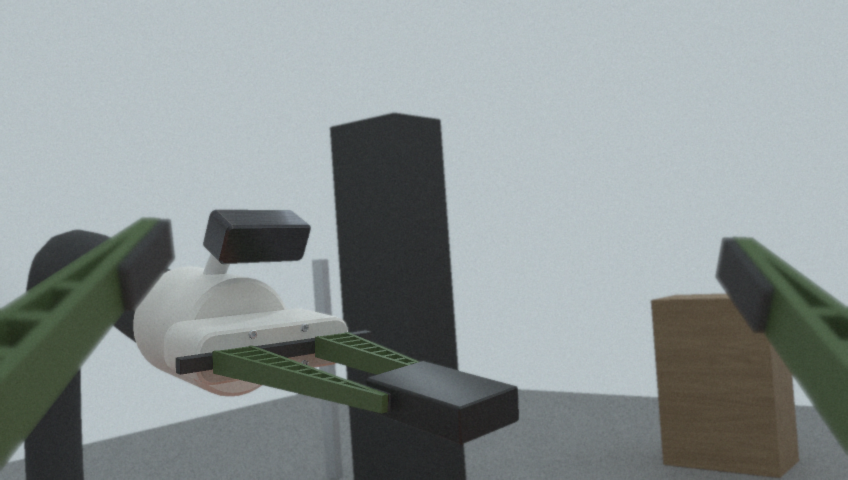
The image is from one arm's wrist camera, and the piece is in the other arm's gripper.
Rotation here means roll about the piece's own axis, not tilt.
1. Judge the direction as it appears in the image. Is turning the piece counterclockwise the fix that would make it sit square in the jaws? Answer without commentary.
no
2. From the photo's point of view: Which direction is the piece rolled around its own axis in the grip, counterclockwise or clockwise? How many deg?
5° counterclockwise
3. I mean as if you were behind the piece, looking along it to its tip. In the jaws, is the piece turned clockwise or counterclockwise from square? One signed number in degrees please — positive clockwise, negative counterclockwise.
5
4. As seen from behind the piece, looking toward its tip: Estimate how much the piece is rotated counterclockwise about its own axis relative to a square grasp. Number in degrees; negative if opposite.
-5
